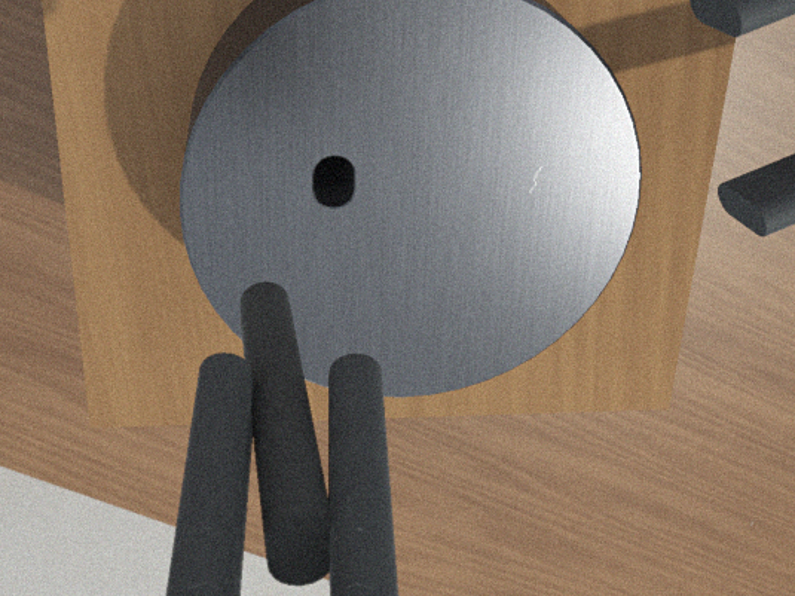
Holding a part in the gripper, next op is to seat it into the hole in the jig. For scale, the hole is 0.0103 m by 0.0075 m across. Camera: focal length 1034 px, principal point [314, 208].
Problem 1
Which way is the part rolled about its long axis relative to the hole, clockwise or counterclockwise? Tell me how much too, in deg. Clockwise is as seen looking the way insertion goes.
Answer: 0°
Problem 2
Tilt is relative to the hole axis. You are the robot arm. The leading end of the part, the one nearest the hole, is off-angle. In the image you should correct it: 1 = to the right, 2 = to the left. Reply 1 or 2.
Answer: 1
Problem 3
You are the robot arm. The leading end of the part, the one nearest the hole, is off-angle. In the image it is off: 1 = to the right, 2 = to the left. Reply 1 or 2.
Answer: 2
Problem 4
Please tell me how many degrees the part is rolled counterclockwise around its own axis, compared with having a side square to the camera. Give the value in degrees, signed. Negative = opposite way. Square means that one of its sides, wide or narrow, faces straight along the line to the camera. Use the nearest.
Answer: -6
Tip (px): [264, 311]
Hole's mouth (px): [334, 182]
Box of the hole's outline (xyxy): [313, 156, 354, 207]
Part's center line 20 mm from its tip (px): [277, 392]
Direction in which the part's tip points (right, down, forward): [-0.12, -0.43, 0.90]
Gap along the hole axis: 0.043 m
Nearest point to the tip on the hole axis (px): [355, 304]
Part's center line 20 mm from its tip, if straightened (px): [266, 393]
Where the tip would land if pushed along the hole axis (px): [262, 188]
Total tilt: 4°
